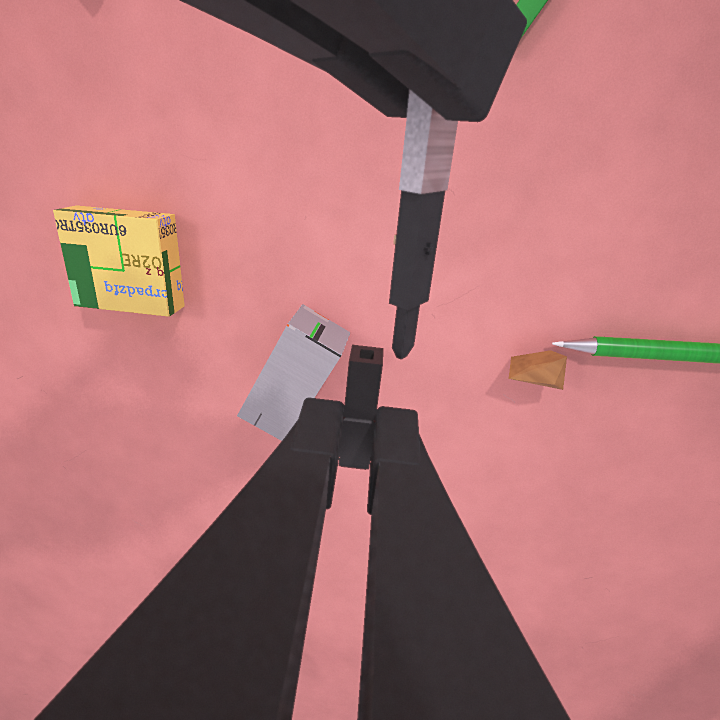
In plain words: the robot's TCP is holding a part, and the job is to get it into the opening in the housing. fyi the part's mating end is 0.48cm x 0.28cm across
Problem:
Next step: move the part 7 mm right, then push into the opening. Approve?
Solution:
No. That move goes the wrong way. Swing the part's tail end 4° farther from the camera, pivoting on its leading end. Turn it 35° counterclockwise, as seen from its tail end. Move the part 7 mm left. Then slide it straight in.
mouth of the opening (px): x=366, y=354
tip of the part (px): x=401, y=357
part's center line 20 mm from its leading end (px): x=413, y=265
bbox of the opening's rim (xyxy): [359, 348, 374, 359]
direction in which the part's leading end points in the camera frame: [-0.07, 0.87, 0.48]
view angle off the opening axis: 67°
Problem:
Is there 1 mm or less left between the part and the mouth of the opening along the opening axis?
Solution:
yes
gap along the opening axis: 0 mm
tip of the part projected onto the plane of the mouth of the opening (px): x=401, y=358
